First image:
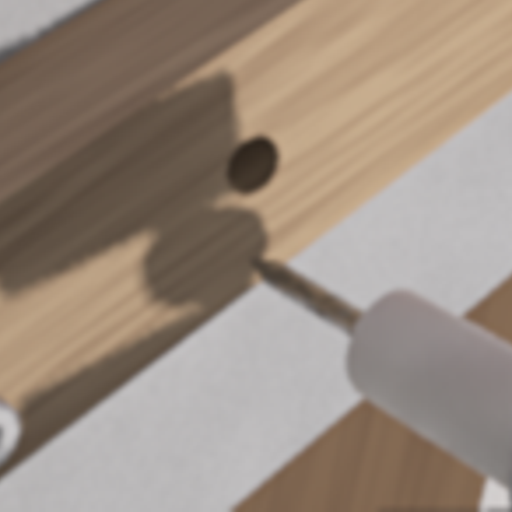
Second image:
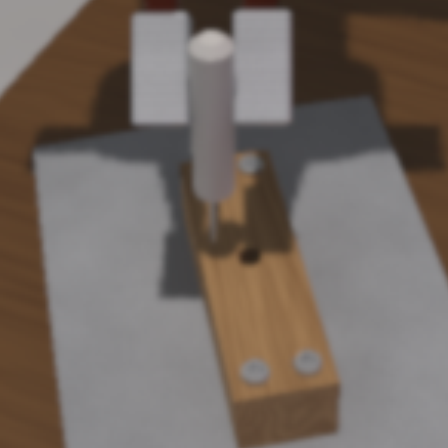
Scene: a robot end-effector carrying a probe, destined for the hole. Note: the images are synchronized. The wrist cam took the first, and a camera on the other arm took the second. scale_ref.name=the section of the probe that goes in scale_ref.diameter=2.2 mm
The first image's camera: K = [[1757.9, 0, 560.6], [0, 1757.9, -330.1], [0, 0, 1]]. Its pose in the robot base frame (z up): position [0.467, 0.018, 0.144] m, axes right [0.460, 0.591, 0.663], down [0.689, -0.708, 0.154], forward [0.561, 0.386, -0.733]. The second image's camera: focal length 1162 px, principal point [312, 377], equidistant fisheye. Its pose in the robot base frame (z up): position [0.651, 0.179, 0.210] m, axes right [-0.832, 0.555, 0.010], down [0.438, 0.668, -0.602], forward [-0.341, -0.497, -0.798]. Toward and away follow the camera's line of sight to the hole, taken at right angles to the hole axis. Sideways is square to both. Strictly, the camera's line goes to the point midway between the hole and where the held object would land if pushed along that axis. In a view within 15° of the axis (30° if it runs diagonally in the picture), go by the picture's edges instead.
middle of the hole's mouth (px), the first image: [253, 165]
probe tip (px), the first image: [250, 259]
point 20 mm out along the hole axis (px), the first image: [396, 261]
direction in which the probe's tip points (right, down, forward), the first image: [-0.70, -0.11, 0.71]
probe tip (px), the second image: [215, 246]
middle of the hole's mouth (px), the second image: [249, 256]
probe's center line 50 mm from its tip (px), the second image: [211, 70]
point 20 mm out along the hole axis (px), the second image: [246, 189]
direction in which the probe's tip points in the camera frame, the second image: [-0.05, 0.56, 0.83]
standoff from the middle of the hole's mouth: 1.2 mm
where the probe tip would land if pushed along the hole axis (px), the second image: [216, 250]
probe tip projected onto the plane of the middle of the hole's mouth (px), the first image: [242, 253]

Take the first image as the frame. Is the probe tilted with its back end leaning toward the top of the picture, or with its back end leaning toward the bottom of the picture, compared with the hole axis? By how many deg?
up, 4 degrees

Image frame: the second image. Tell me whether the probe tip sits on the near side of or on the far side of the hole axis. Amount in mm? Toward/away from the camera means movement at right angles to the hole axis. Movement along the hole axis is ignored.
far side, 2.6 mm

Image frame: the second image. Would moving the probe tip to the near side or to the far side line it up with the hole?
near side
